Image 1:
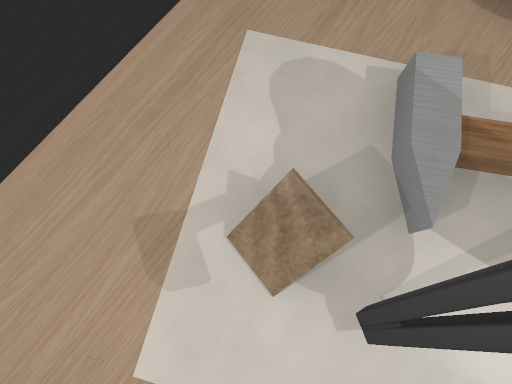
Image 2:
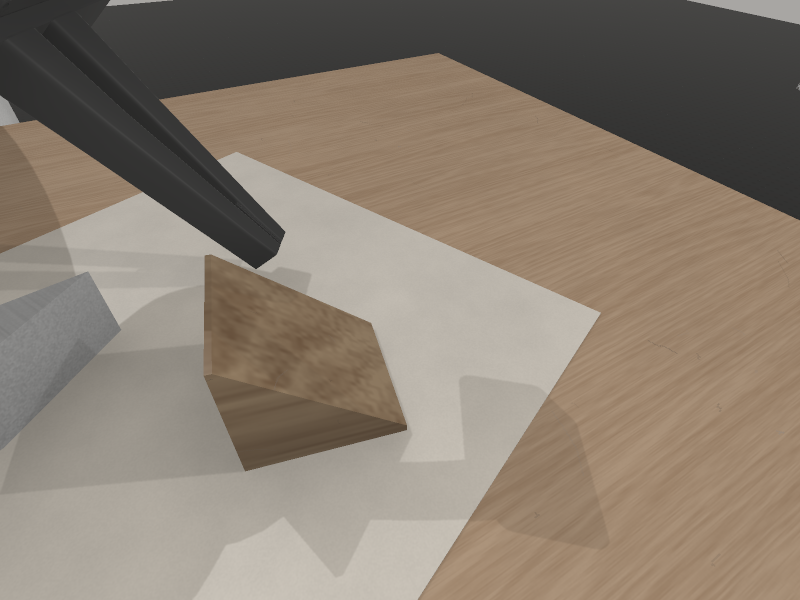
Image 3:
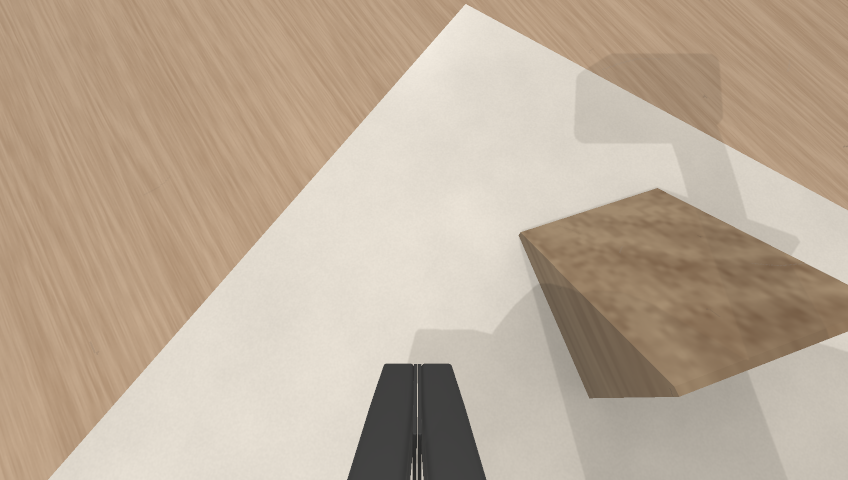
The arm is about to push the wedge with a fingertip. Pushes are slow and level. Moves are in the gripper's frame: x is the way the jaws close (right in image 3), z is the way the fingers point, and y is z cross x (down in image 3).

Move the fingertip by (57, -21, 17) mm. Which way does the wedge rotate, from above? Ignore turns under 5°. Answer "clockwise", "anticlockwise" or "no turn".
clockwise
